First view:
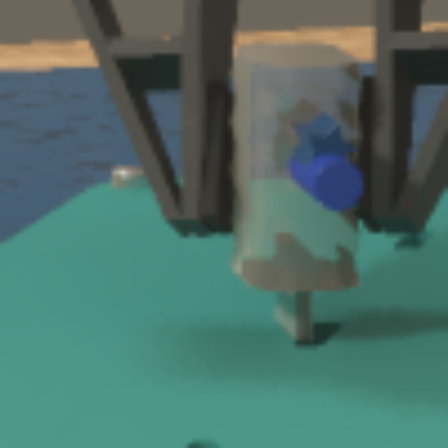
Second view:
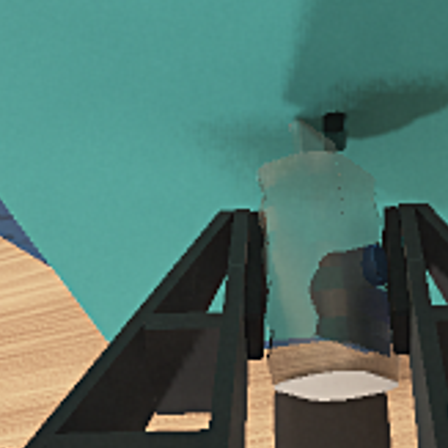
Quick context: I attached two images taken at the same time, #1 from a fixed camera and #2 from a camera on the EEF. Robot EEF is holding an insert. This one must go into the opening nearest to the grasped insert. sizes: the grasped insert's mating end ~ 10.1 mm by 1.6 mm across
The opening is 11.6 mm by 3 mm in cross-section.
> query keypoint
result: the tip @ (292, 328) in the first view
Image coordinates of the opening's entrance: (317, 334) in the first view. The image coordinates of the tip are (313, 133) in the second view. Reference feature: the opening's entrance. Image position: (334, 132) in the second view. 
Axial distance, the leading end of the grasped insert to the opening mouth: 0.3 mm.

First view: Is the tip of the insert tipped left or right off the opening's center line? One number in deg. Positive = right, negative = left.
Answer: -1.8
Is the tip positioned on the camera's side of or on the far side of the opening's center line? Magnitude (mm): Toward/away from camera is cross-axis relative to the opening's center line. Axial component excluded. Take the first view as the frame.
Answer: Far side, 1 mm
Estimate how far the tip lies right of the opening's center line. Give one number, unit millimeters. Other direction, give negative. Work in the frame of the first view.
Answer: -2
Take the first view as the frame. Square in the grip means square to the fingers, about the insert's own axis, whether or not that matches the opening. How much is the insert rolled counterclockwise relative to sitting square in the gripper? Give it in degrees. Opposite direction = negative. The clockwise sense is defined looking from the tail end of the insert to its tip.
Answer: 25.8
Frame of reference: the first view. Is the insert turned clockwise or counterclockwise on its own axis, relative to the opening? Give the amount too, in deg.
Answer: Counterclockwise, 25.8 deg
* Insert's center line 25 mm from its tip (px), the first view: (296, 73)
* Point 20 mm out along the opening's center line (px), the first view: (314, 129)
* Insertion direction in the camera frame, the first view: [0.03, 0.98, 0.19]
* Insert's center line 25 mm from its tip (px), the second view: (335, 365)
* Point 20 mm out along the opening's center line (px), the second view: (348, 310)
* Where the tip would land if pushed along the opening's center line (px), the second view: (313, 131)
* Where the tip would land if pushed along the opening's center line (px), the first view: (292, 331)
